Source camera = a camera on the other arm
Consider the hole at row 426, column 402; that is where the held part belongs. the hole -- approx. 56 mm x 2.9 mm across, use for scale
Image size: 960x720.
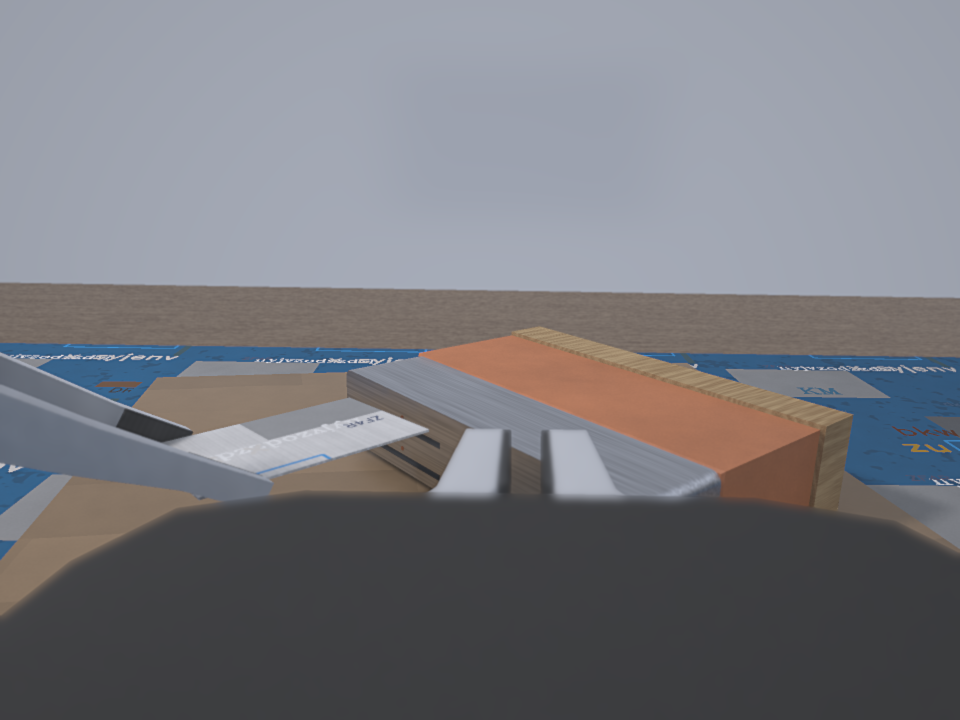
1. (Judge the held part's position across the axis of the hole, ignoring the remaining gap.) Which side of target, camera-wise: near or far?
Near.
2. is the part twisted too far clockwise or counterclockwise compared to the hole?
counterclockwise
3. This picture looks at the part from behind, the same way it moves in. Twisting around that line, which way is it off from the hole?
Counterclockwise.
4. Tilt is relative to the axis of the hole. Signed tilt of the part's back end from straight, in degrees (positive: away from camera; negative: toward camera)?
-3°
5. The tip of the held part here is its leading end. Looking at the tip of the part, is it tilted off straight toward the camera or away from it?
Away
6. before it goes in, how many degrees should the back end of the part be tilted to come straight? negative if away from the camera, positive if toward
-3°
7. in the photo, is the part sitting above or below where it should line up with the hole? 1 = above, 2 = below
1
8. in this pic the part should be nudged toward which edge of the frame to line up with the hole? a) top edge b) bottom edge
b
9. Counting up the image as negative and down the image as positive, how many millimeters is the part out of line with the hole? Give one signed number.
-6.9 mm
